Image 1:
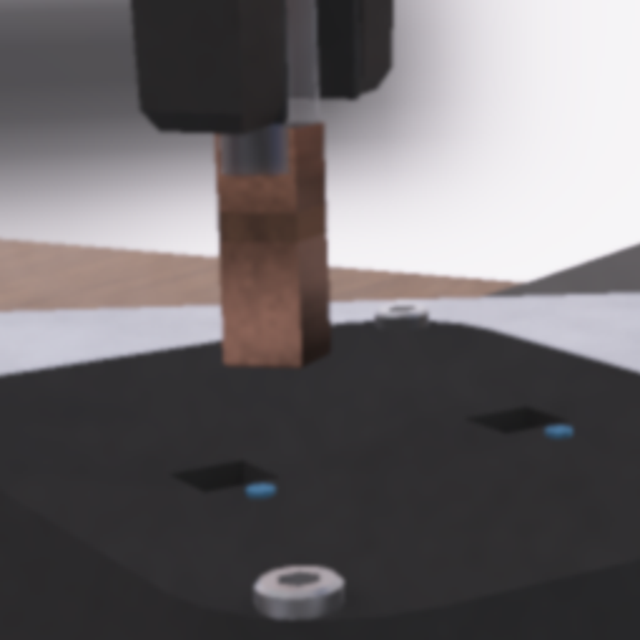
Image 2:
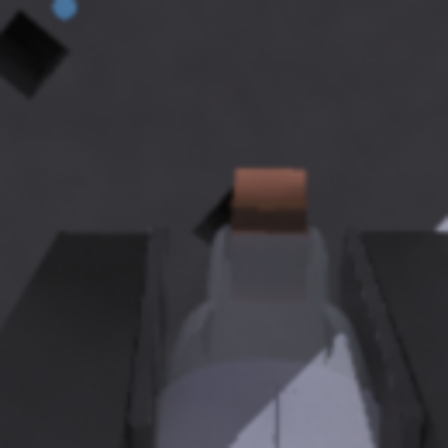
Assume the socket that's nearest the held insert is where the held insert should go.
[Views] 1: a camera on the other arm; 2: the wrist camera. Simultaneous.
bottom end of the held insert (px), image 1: (278, 360)
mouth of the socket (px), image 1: (223, 475)
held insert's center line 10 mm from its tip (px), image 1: (273, 216)
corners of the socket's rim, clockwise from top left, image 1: (167, 474), (242, 460), (280, 477), (204, 492)
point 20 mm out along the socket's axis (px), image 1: (207, 202)
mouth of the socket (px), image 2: (237, 228)
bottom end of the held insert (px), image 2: (270, 200)
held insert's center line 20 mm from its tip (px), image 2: (268, 286)
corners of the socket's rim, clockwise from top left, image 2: (234, 184), (283, 224), (240, 271), (191, 231)
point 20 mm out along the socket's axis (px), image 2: (242, 310)
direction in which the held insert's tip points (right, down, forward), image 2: [0.05, -0.20, 0.98]
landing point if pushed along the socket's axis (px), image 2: (265, 169)
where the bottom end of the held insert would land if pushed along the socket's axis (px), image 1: (285, 490)

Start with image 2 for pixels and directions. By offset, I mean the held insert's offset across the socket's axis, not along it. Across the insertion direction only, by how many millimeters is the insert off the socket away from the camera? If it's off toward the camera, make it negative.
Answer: -6 mm

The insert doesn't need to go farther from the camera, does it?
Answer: Yes, it does.

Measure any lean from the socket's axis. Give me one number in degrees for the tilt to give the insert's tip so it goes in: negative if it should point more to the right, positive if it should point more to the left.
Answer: +3°

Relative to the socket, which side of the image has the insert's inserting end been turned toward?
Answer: Right
